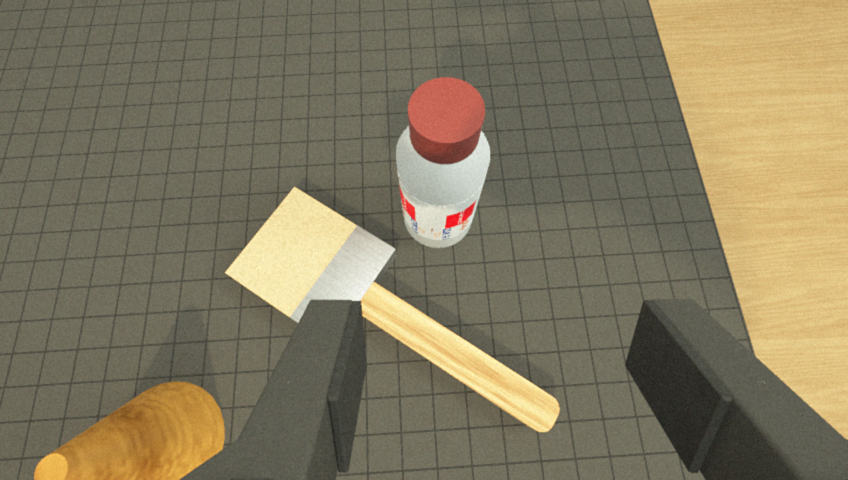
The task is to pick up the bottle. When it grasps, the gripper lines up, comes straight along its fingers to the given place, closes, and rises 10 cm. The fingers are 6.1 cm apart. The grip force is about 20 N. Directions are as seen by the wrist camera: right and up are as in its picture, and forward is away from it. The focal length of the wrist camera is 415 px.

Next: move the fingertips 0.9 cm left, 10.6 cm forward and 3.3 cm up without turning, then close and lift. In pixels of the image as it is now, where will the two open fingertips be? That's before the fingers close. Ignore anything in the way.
[377, 215] and [504, 214]

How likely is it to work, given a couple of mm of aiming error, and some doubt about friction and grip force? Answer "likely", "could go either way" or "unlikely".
could go either way

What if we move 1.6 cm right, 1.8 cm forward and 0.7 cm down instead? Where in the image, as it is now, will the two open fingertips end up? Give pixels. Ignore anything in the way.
[433, 345] and [658, 345]

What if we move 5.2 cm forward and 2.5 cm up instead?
[385, 229] and [558, 229]
